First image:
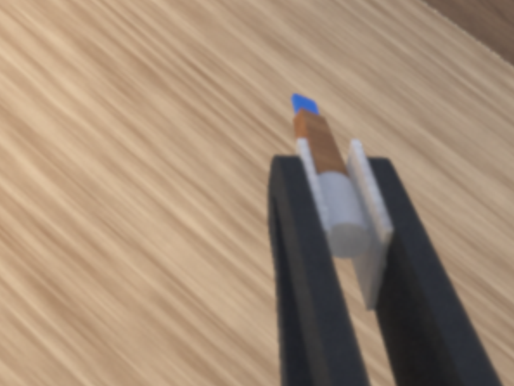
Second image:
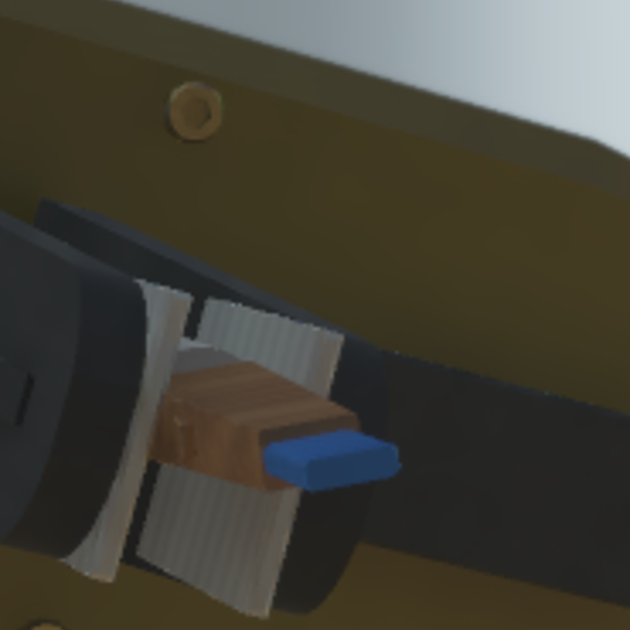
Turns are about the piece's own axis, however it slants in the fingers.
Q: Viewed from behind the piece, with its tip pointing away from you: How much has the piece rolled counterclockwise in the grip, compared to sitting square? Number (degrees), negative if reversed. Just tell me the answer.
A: -24

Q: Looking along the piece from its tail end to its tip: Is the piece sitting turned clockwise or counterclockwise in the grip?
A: clockwise

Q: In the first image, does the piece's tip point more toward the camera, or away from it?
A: away
